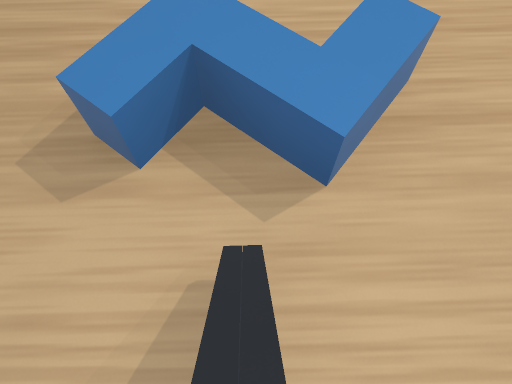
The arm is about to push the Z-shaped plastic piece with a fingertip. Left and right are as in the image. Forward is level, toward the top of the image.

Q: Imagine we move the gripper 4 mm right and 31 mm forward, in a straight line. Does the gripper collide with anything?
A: No

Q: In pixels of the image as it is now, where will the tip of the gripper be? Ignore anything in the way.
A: (256, 174)

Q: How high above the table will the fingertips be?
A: 10 mm
